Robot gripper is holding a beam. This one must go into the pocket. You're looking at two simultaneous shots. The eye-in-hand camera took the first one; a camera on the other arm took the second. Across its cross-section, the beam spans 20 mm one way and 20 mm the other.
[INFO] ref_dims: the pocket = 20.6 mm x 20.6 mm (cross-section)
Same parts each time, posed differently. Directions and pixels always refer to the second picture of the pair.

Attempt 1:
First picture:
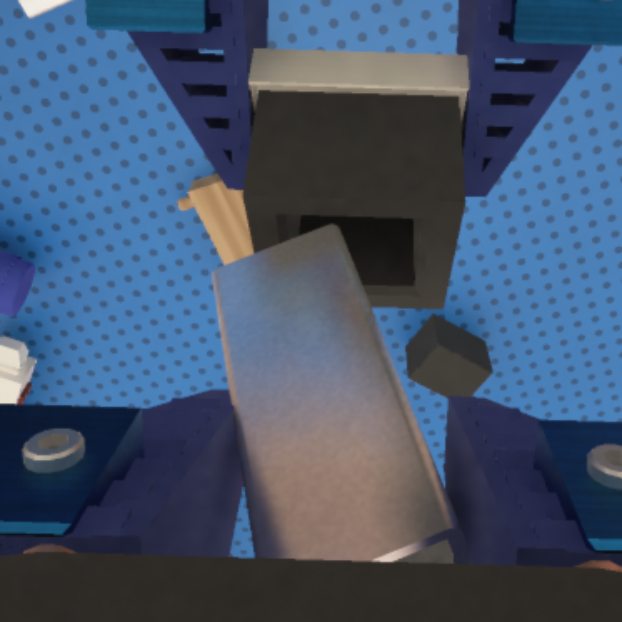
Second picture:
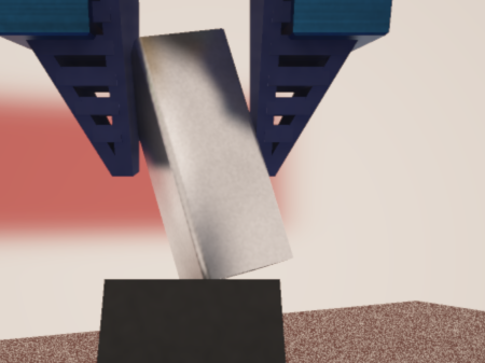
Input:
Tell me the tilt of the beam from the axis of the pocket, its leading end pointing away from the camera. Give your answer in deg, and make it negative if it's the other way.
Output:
20

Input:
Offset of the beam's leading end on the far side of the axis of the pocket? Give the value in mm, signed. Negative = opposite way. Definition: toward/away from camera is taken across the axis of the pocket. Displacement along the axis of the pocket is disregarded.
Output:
0

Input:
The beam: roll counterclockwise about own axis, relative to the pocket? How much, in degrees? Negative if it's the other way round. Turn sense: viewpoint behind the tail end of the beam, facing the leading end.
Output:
14

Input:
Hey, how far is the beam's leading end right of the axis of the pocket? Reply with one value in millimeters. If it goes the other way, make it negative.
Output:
9
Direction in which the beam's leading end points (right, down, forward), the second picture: [0.28, 0.96, -0.07]

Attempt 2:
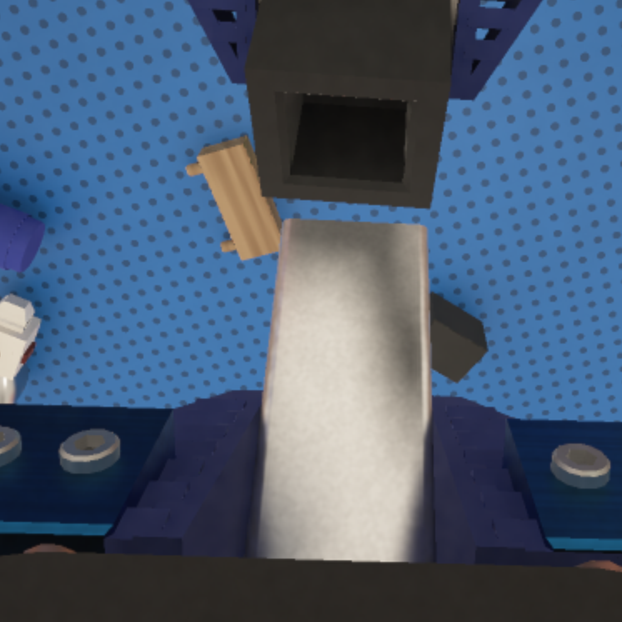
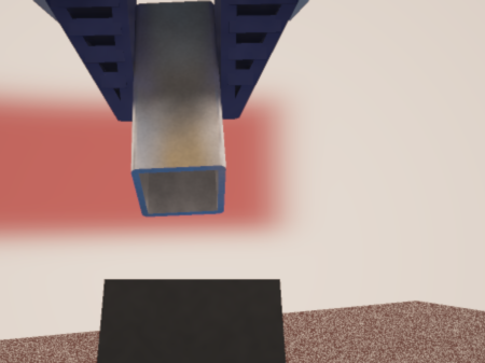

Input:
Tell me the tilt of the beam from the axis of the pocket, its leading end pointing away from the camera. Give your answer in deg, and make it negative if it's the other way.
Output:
-1

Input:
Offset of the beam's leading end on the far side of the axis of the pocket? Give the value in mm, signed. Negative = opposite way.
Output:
-3

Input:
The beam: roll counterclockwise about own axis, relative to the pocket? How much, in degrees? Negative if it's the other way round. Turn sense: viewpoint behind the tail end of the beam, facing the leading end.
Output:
-1

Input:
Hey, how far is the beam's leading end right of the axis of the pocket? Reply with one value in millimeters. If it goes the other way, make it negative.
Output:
-3
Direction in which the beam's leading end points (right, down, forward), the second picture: [0.04, 0.91, -0.42]

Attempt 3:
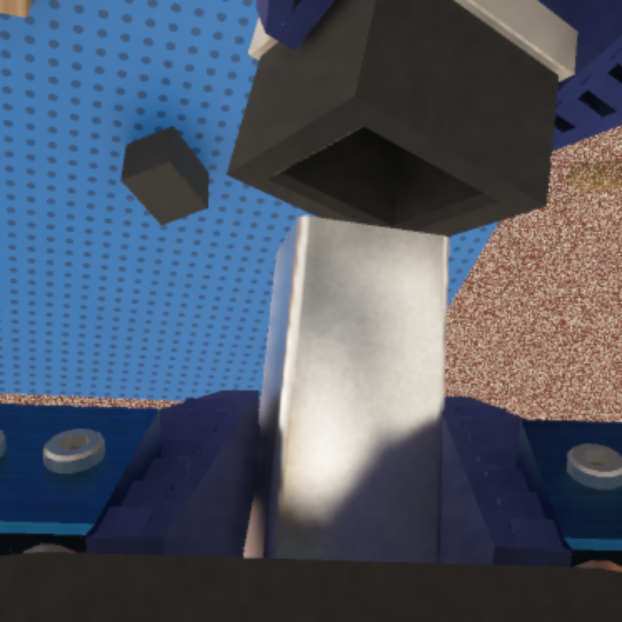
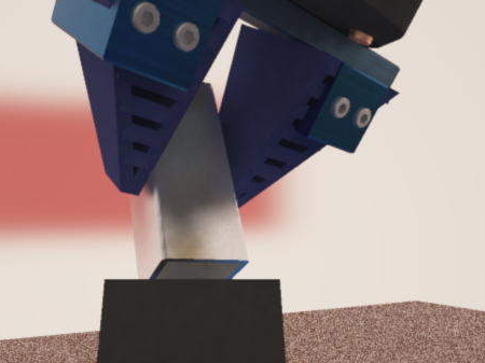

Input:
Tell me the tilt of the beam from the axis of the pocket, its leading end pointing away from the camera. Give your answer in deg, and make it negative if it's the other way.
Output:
-1

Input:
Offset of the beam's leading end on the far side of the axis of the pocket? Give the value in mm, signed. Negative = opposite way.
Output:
3

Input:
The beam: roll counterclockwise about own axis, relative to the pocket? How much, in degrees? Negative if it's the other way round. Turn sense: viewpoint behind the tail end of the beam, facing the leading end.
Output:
21

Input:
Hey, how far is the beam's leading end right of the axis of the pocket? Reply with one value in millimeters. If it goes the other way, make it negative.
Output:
0
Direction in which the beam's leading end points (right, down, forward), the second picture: [0.15, 0.90, -0.41]
